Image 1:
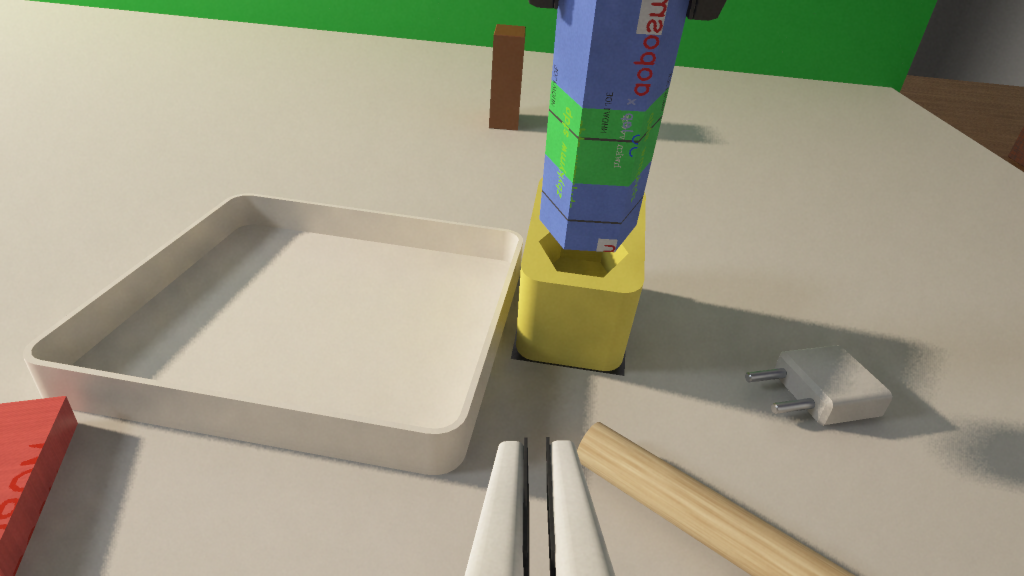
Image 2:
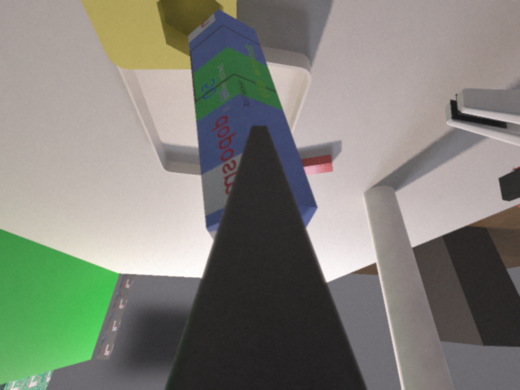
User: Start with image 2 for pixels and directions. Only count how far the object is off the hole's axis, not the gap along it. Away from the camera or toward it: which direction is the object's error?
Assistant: Away from the camera.

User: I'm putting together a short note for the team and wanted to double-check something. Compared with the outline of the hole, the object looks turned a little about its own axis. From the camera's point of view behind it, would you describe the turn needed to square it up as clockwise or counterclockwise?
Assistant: Clockwise

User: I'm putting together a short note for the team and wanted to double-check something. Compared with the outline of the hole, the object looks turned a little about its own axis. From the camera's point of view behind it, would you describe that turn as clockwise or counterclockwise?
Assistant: Counterclockwise

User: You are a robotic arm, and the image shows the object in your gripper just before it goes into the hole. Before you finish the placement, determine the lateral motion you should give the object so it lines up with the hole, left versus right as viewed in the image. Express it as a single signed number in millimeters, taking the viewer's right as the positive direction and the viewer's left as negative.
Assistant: -13 mm

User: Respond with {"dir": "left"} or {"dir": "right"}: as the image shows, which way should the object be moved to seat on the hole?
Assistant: {"dir": "left"}

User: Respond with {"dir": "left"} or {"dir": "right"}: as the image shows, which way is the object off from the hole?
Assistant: {"dir": "right"}
